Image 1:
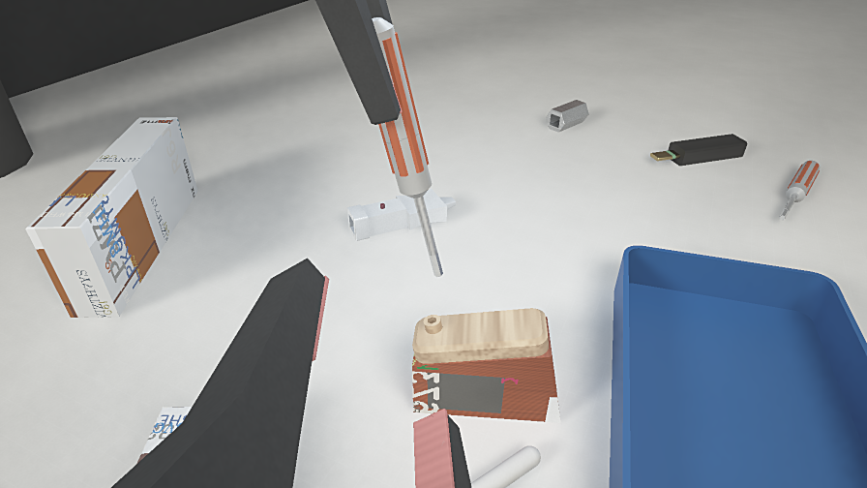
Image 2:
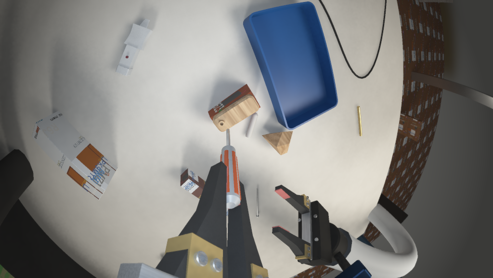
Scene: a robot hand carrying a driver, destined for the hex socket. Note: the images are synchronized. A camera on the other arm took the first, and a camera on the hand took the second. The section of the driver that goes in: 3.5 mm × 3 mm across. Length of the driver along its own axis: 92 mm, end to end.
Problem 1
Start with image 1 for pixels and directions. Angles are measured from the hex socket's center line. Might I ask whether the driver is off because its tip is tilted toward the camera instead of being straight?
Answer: Yes

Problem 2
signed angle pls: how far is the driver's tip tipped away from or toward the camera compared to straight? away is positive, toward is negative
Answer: -1.5°

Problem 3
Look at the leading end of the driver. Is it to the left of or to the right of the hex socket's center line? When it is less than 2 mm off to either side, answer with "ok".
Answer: right

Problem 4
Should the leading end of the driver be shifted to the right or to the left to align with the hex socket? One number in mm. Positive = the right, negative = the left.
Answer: -6.7

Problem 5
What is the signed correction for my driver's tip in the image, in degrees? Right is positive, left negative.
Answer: -1.5°

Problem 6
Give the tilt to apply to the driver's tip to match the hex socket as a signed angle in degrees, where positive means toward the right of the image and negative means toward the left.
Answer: -1.5°

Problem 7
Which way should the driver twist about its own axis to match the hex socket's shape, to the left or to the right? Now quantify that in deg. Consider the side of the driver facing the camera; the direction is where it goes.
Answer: Unclear from this view: probably between 11.0° right and 51.0° right. A closer look or another angle would help.

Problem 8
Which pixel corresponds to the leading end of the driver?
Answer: (438, 274)

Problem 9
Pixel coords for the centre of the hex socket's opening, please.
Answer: (432, 320)

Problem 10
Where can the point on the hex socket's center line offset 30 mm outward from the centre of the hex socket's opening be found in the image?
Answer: (416, 260)

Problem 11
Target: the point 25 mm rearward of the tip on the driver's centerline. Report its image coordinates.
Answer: (423, 218)

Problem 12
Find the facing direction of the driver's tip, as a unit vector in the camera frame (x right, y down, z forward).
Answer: [0.21, 0.82, 0.53]

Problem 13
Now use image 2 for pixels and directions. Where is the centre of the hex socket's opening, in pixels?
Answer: (221, 124)

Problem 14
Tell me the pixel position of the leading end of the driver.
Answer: (228, 130)

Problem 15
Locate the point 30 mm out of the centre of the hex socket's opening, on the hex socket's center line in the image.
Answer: (222, 137)

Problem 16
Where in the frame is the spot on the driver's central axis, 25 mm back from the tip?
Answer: (228, 143)

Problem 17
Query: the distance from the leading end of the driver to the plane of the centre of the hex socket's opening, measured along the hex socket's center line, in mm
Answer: 22.6

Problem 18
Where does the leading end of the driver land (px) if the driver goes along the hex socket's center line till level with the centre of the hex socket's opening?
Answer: (227, 120)

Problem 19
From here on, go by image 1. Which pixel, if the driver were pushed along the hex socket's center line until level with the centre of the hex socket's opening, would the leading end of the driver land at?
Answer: (449, 319)

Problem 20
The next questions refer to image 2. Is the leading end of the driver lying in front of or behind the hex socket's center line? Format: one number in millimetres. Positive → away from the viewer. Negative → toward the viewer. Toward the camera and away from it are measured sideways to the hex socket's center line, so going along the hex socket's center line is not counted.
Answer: -3.4

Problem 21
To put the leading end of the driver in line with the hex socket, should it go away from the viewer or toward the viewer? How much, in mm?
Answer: 3.4 mm away
